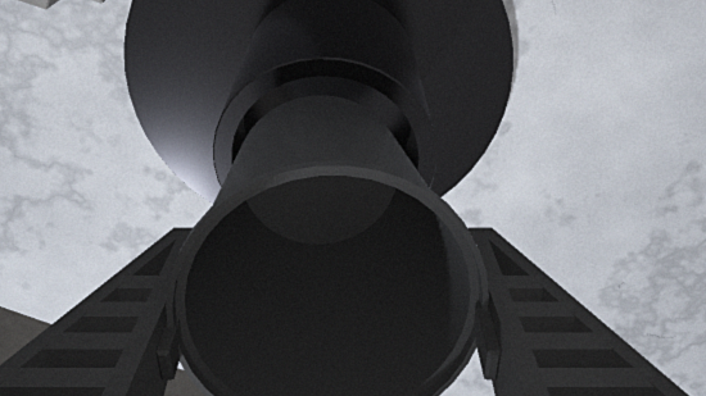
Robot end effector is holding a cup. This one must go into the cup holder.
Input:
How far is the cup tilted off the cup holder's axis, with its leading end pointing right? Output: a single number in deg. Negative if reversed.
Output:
-4

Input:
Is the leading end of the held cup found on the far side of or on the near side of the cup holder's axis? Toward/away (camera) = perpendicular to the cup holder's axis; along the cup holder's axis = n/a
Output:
Near side

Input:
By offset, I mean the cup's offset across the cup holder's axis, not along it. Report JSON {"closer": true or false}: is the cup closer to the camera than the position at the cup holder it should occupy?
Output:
{"closer": true}

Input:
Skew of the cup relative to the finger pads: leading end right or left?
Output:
Left

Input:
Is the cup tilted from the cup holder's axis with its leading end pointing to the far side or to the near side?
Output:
Far side

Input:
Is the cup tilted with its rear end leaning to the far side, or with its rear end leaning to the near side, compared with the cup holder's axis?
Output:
Near side

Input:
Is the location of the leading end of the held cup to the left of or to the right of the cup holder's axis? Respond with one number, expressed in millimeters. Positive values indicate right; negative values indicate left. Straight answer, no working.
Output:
-1.1

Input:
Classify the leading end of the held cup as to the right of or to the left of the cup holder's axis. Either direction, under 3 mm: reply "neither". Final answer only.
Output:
neither
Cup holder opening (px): x=325, y=161
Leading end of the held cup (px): x=319, y=173
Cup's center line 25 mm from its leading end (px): x=323, y=225
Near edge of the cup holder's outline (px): x=331, y=76
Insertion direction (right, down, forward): [0.00, -0.45, 0.89]
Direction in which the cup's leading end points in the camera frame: [-0.07, -0.32, 0.95]
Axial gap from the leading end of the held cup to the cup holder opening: 13.8 mm
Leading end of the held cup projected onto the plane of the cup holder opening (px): x=322, y=144
